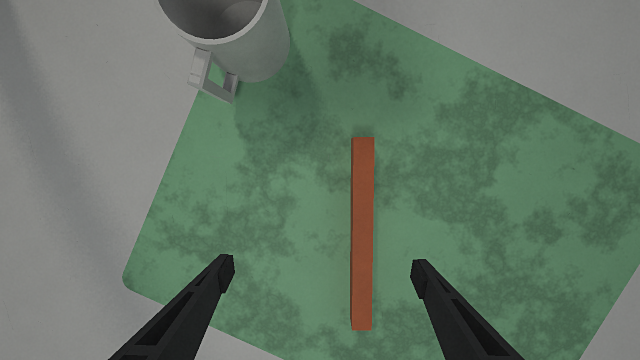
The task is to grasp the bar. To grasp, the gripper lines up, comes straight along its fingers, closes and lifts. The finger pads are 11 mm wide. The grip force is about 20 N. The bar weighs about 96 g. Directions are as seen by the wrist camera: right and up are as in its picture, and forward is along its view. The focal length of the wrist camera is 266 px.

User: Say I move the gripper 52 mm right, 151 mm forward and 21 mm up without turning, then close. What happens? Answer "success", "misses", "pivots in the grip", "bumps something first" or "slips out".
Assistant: success

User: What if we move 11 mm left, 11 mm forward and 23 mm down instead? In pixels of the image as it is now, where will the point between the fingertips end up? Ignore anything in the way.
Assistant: (301, 303)

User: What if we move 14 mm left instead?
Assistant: (293, 265)

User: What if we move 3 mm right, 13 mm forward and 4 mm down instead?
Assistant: (328, 265)

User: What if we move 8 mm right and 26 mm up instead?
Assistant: (339, 211)
